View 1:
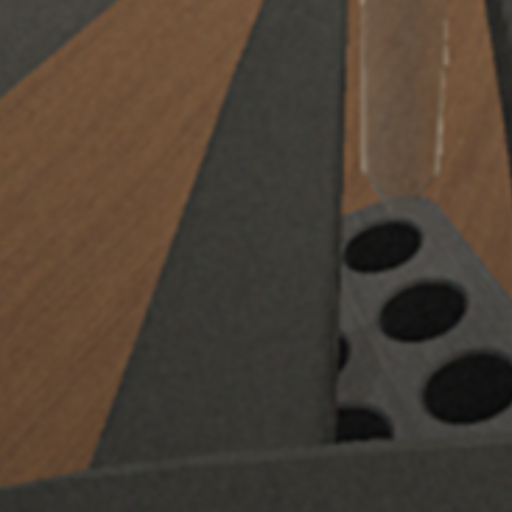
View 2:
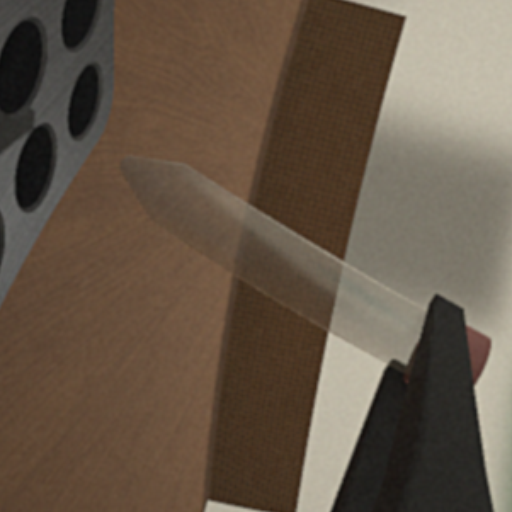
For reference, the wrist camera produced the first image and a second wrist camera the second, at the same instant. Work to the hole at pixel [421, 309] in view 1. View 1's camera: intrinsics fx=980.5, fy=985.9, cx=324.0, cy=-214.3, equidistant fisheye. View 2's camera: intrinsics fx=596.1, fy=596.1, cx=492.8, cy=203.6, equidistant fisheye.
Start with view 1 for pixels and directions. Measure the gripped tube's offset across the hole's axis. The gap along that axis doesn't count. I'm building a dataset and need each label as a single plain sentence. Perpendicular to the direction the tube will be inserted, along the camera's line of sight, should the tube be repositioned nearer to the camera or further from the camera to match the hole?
It should be repositioned nearer to the camera.
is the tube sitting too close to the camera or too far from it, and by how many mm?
too far from the camera, 13.1 mm
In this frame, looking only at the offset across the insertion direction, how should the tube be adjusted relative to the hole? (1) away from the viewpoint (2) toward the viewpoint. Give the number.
2
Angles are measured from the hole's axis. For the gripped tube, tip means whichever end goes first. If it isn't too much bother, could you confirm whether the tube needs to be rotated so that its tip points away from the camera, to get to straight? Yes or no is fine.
No
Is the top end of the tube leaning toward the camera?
Yes
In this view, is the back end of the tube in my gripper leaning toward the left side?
No
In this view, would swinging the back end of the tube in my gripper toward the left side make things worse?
No
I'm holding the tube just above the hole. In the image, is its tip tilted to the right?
No
